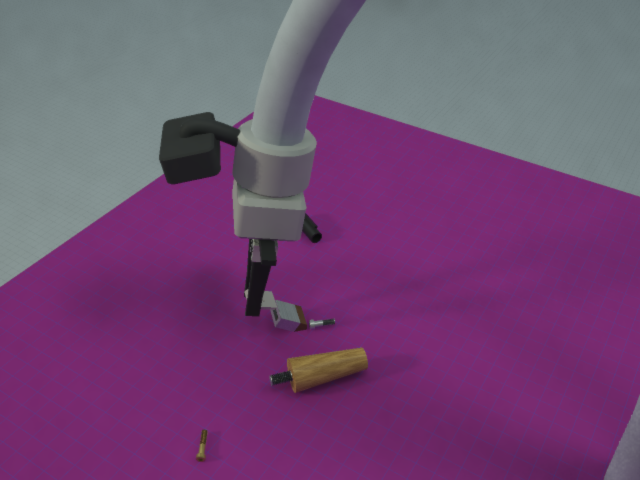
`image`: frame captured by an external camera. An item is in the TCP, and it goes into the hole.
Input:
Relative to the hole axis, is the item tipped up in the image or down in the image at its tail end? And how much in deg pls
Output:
Down, 9 deg

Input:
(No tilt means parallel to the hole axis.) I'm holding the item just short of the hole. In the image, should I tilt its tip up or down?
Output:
Down

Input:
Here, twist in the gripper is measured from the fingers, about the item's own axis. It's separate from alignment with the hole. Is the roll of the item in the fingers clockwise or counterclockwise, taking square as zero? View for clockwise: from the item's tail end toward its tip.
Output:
Clockwise

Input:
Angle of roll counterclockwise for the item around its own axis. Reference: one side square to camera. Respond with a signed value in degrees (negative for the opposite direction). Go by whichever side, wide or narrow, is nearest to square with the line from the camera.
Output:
31

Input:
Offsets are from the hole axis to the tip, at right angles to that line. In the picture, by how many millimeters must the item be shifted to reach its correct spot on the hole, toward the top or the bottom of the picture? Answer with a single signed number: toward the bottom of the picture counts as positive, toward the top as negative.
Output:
+10.9 mm

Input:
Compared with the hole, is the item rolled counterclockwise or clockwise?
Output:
Clockwise

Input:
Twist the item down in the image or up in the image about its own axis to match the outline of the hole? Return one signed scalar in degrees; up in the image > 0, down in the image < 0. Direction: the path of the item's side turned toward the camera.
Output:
14

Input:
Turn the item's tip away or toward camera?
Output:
toward

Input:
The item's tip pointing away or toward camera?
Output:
away

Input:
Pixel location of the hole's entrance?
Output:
[275, 313]

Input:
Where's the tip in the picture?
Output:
[273, 300]

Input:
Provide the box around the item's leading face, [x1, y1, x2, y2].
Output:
[269, 291, 277, 309]

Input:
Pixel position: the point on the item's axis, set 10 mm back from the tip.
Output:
[265, 300]

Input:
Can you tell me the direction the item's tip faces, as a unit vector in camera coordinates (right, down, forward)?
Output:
[0.68, 0.11, 0.72]

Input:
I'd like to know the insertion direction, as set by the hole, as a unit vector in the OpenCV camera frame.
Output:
[0.82, 0.28, 0.50]

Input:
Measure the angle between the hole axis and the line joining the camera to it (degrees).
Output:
62 deg

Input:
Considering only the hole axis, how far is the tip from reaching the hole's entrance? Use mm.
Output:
6.0 mm

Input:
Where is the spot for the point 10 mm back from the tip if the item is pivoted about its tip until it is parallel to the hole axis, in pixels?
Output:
[264, 298]

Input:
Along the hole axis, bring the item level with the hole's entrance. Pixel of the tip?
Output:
[278, 302]
